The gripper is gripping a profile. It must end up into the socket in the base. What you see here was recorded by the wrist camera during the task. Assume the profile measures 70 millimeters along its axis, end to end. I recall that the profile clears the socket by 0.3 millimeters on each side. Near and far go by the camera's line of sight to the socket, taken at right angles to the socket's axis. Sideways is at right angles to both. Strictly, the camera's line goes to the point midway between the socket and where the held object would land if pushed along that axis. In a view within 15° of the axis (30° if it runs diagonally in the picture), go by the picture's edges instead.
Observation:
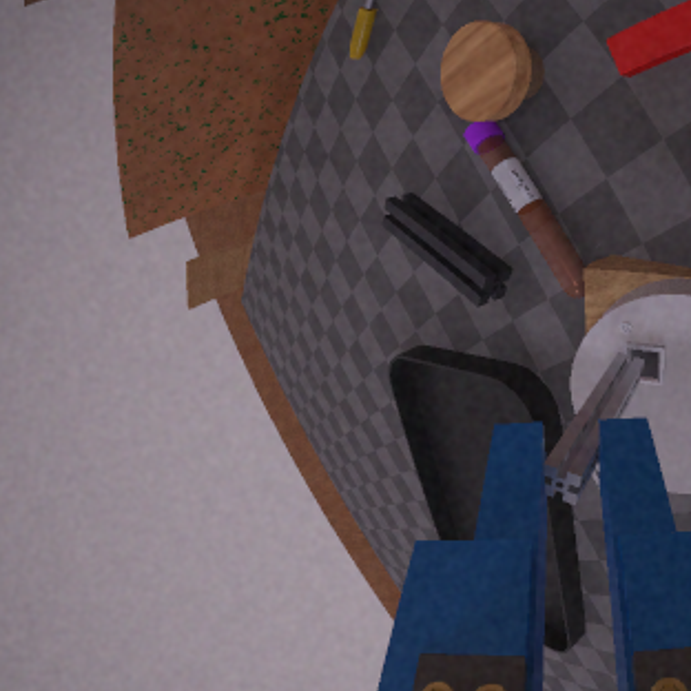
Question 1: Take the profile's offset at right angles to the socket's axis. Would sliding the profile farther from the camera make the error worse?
Yes

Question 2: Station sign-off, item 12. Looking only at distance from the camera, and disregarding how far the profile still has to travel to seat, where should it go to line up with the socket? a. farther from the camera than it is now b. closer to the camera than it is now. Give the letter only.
b

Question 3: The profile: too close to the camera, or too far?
Too far

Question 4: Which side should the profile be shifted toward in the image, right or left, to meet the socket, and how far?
Right, 4.2 mm

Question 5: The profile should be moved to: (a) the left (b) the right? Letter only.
b

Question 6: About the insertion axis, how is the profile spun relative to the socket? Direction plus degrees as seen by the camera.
CW 10°

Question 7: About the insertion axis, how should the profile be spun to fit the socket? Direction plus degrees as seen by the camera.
CCW 10°

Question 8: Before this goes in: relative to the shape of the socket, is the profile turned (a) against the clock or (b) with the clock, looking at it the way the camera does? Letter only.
b

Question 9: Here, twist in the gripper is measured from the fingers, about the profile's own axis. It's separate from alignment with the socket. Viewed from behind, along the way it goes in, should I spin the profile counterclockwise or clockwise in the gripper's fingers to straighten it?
counterclockwise

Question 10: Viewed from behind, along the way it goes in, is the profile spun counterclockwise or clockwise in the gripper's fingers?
clockwise
